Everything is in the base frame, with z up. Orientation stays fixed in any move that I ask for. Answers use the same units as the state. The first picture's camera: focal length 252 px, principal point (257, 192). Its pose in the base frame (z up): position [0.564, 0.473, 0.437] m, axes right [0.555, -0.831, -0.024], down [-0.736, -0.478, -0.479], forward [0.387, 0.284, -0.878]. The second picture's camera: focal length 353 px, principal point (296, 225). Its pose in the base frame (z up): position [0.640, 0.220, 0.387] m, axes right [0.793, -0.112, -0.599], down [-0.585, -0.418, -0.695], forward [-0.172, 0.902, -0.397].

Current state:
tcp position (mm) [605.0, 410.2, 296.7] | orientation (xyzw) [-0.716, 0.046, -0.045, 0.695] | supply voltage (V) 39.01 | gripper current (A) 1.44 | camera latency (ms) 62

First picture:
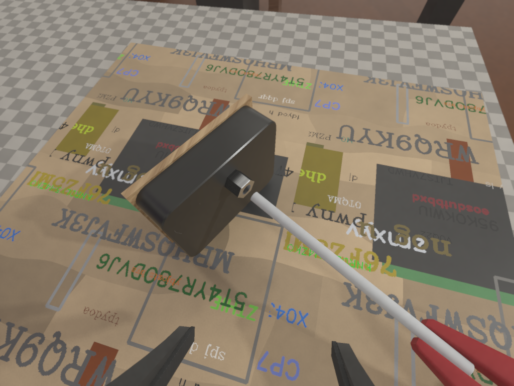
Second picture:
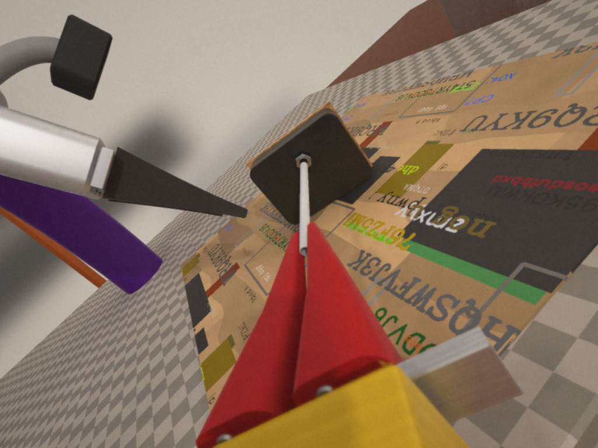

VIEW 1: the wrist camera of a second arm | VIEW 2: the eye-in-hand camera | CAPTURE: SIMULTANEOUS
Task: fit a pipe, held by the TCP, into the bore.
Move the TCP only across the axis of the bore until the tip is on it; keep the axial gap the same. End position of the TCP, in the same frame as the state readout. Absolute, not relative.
[605.3, 410.2, 297.3]

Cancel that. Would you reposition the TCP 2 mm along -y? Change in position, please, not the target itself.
[0.0, -2.0, 0.0]
